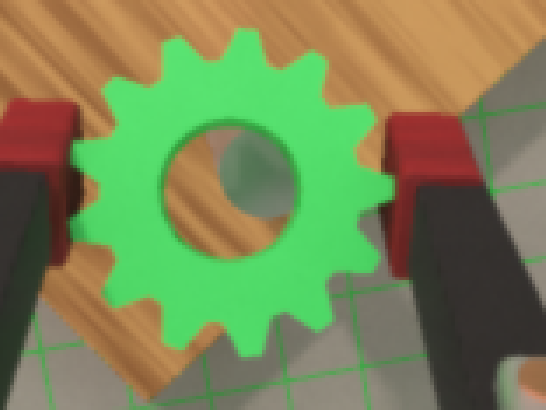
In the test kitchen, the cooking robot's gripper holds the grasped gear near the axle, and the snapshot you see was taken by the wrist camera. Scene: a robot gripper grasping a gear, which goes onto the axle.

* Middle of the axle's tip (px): (266, 172)
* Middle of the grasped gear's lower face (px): (230, 192)
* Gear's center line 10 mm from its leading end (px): (230, 190)
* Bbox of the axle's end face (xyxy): [219, 125, 314, 218]
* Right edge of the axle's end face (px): (314, 171)
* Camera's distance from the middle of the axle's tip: 15.2 cm
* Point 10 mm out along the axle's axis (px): (275, 189)
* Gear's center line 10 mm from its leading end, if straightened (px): (236, 213)
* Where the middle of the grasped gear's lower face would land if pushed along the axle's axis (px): (221, 163)
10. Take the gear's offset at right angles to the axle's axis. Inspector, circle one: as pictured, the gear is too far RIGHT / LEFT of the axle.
Left
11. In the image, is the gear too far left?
Yes
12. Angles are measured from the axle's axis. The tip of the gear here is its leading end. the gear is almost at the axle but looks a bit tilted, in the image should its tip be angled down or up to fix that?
its tip should be angled up.
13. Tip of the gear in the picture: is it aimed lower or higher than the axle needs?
lower
